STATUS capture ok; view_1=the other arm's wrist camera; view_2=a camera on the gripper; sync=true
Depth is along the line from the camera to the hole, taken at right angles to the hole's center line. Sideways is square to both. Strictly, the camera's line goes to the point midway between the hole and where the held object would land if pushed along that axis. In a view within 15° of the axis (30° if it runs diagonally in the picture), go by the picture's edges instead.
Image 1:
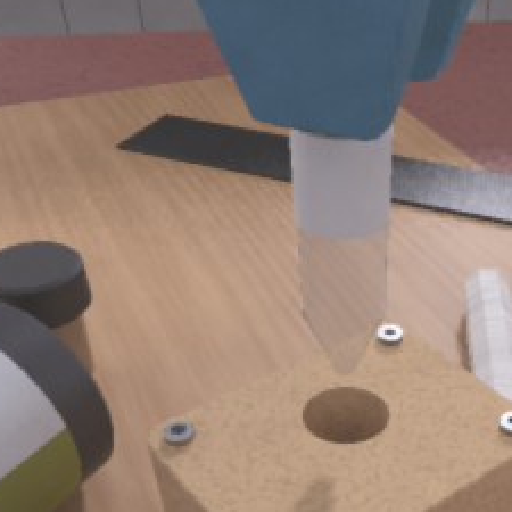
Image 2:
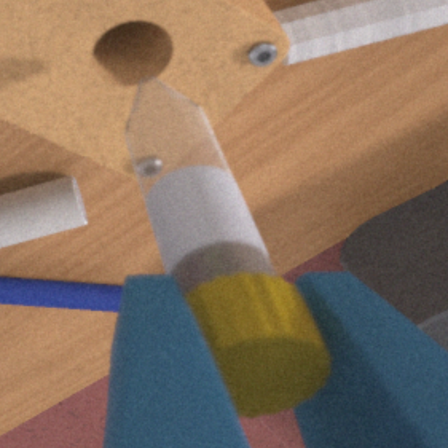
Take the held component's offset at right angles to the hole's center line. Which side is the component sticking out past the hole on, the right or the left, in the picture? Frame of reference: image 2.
right
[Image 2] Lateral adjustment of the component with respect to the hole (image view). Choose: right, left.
Left
